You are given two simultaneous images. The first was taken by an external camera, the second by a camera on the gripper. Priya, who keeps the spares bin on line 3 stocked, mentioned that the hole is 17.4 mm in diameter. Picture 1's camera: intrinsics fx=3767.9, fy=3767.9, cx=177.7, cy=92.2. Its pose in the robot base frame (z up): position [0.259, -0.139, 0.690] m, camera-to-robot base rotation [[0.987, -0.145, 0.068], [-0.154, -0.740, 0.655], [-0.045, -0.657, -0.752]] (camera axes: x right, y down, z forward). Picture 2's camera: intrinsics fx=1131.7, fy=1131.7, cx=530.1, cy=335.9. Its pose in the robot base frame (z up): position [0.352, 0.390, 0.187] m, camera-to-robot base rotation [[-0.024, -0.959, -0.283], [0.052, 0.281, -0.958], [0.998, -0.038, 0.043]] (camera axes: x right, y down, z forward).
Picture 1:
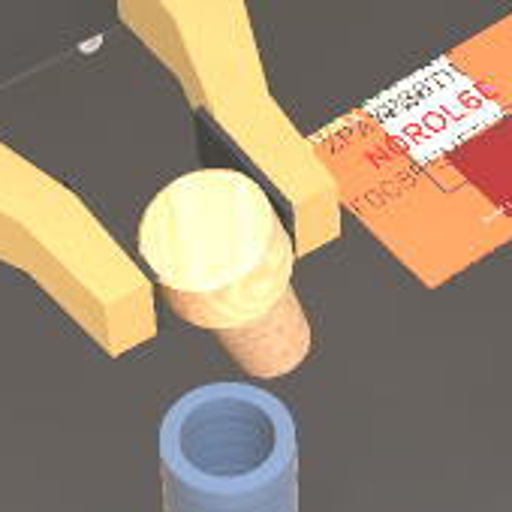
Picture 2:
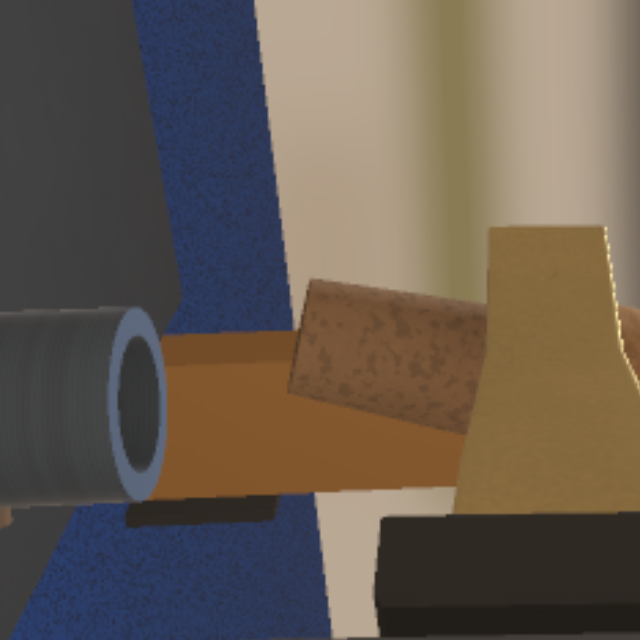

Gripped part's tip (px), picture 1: (271, 341)
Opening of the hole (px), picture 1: (227, 437)
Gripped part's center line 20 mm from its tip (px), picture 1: (239, 288)
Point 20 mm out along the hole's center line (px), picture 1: (223, 369)
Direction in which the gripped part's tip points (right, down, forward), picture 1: [0.29, 0.50, 0.81]
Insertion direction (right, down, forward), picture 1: [0.04, 0.66, 0.75]
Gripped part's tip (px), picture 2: (299, 335)
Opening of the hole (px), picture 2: (140, 403)
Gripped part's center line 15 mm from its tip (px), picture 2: (420, 358)
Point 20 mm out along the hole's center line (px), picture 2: (300, 397)
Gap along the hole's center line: 21.1 mm
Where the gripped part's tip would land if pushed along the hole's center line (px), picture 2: (122, 342)
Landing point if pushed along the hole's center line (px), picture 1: (274, 412)
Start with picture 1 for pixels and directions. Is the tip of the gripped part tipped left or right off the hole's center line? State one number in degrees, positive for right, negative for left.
+15
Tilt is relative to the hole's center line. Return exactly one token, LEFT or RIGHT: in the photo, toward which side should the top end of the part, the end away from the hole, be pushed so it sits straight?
RIGHT
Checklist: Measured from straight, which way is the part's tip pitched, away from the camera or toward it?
The tip is pitched 9° away from the camera.
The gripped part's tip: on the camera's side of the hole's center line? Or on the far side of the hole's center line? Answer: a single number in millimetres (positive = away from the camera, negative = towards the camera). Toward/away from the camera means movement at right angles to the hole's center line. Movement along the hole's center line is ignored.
+4.9
